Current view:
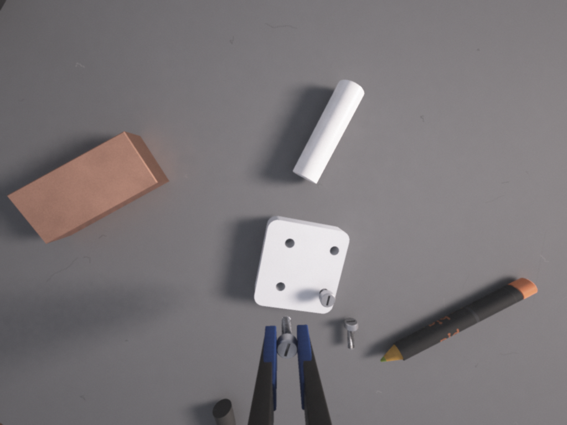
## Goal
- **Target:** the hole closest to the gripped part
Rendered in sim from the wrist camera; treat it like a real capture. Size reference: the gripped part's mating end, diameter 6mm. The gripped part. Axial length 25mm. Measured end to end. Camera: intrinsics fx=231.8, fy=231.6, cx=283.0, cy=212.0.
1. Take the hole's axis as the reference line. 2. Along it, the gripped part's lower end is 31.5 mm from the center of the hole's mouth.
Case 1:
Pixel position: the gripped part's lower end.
[286, 320]
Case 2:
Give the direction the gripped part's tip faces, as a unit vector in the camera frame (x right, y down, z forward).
[-0.01, -0.16, 0.99]
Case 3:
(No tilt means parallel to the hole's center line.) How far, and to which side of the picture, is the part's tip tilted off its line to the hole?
5.1° to the right
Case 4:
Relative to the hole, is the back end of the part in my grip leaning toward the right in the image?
No
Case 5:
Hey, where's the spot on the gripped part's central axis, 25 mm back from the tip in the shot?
[287, 349]
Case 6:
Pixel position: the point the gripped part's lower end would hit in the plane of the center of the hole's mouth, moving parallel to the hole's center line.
[281, 294]
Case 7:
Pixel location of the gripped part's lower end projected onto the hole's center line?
[284, 311]
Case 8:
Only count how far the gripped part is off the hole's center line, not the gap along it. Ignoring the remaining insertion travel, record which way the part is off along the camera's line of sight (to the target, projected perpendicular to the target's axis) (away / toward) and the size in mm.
Away, 6.3 mm
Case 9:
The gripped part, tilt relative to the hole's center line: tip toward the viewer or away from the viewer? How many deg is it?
Away, 1.4 degrees
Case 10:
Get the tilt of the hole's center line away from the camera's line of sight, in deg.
28.1 degrees
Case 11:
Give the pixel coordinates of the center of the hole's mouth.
[280, 286]
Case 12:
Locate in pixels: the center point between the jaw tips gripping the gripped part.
[286, 337]
